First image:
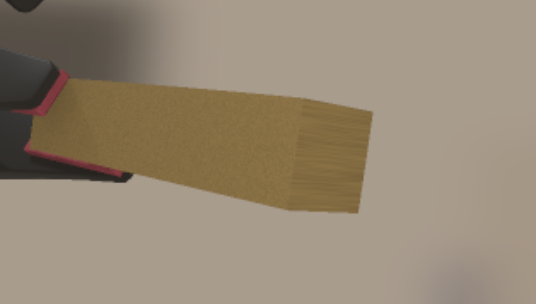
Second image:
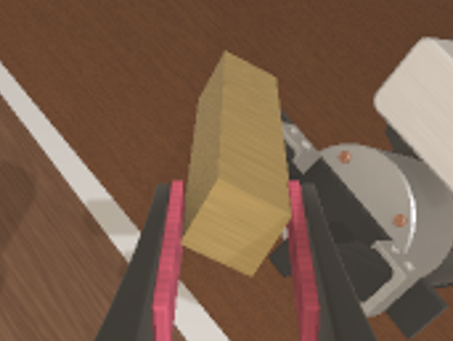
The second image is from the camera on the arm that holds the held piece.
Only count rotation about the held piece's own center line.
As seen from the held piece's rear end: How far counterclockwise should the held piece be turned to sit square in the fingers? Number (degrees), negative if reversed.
28
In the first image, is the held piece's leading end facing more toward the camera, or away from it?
toward
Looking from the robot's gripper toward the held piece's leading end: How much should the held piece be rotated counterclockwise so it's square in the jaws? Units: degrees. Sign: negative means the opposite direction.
28
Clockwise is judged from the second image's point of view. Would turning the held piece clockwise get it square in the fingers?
no
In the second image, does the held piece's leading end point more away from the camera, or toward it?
away
